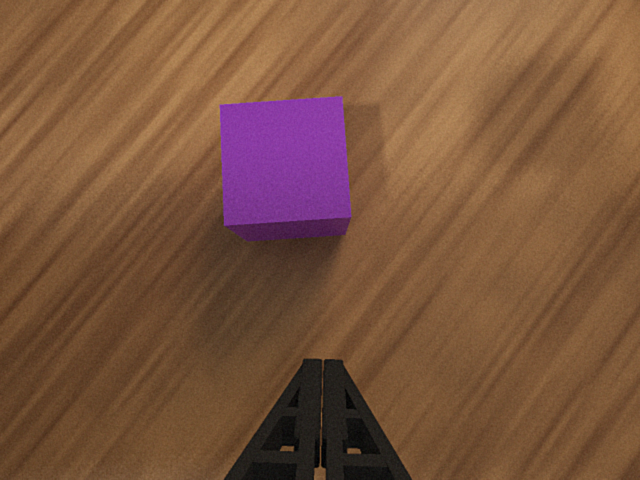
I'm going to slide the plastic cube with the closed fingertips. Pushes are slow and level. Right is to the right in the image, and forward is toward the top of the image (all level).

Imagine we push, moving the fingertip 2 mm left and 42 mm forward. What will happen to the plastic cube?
It slides, and turns counterclockwise by about 5° (seen from above).

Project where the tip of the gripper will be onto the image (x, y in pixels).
[316, 208]

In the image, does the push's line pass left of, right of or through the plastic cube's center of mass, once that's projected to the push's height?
Right of it

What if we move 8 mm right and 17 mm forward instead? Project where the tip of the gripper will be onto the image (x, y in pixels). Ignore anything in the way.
[352, 304]
